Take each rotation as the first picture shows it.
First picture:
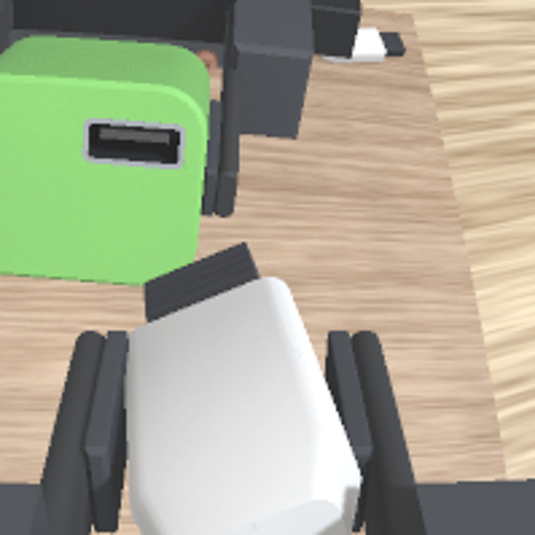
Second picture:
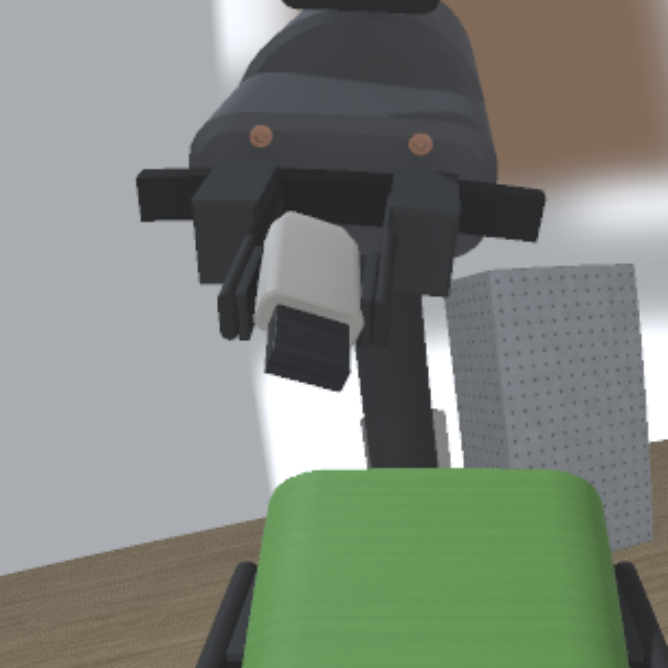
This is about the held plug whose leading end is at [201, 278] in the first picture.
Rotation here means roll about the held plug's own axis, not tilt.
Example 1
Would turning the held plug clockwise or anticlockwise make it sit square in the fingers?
Clockwise
